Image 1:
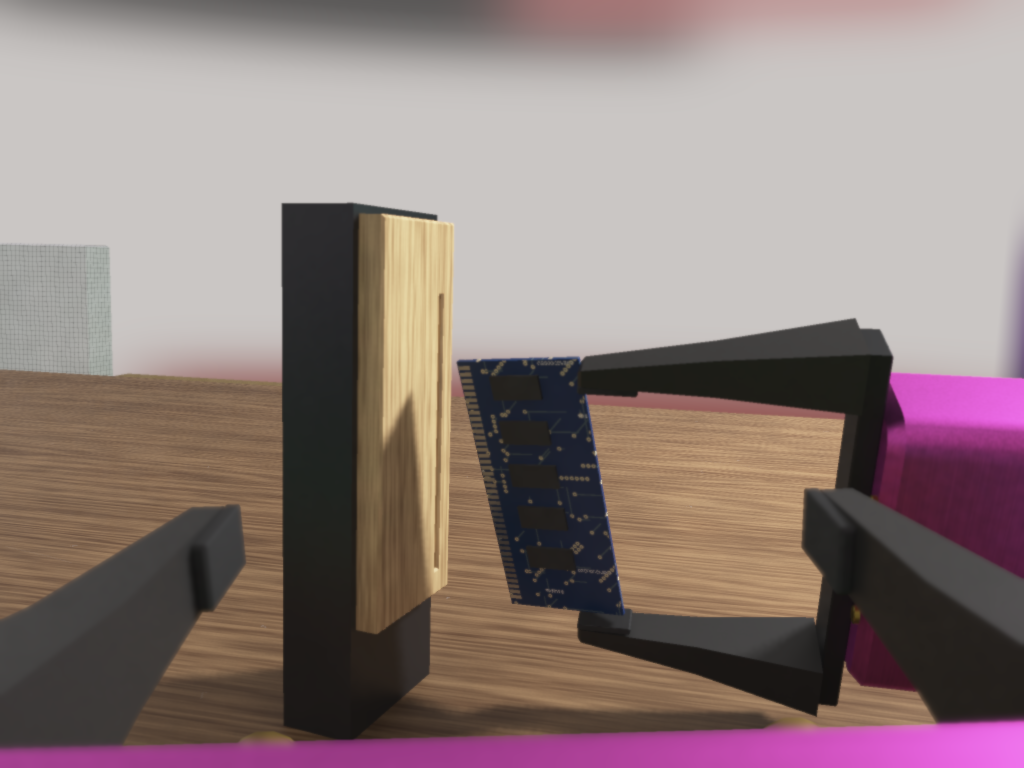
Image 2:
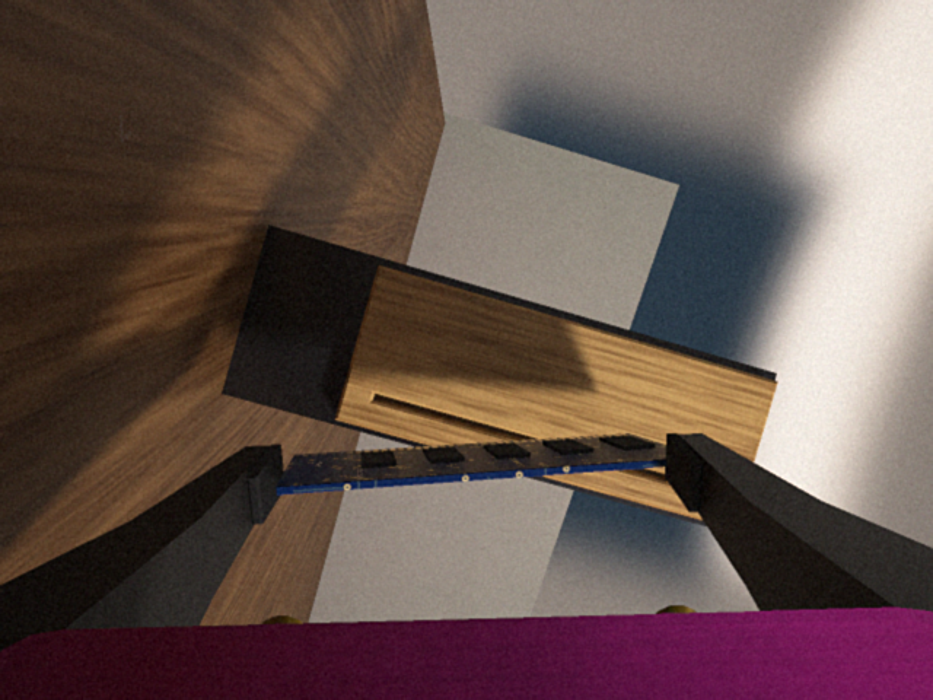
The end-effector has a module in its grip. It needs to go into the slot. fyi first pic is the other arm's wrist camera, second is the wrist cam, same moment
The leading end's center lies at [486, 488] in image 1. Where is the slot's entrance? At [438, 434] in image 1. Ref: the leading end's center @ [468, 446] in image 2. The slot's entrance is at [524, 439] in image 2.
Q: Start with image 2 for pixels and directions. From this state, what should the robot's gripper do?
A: Swing the module's rear end 6.1° left and 2.2° toward the bottom of the picture, pivoting on its leading end. Turn it 18.0° clockwise, as seen from its rear end. Shift the module 16 mm right and 1 mm toward the bottom of the picture. Then push it straight in.
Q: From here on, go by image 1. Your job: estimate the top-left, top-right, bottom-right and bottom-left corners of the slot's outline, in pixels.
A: [439, 301], [442, 300], [438, 563], [435, 565]
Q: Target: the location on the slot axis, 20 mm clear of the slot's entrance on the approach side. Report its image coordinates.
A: [500, 441]
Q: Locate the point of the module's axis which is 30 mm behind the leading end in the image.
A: [579, 492]
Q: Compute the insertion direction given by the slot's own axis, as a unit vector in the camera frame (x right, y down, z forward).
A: [-0.93, -0.07, 0.37]
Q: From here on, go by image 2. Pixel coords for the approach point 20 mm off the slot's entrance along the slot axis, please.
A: [536, 453]
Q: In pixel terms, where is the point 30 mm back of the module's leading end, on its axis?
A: [493, 468]
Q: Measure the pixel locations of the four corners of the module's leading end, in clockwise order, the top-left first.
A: [302, 453], [621, 433], [621, 439], [302, 460]
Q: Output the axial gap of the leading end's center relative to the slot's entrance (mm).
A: 14 mm
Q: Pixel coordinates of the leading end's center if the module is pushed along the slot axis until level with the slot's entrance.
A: [465, 436]
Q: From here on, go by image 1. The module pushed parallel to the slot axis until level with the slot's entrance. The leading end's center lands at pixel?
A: [443, 482]
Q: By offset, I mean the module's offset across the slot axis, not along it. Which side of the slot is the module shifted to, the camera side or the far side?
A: The far side, 7 mm.
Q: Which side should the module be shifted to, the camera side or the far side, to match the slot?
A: The camera side, 7 mm.
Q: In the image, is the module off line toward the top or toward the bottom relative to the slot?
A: Toward the bottom
